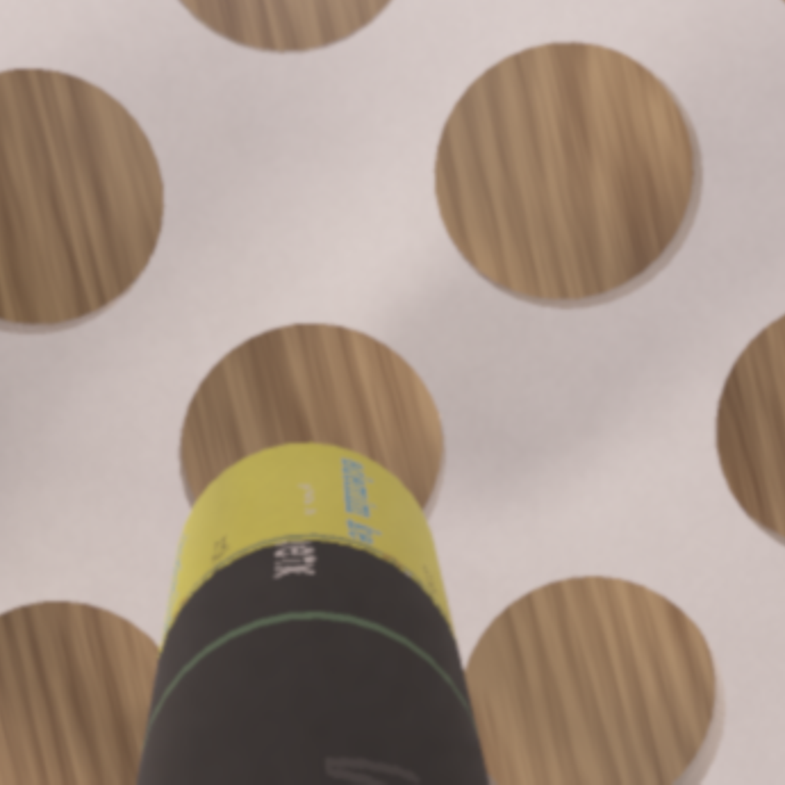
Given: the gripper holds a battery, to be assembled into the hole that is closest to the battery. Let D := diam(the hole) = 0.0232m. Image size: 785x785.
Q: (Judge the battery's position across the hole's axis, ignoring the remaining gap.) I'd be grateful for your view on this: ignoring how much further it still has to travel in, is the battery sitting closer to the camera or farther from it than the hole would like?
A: farther
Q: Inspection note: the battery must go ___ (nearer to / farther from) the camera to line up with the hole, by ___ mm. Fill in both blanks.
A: Nearer to, 5.5 mm
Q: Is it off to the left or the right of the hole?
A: left
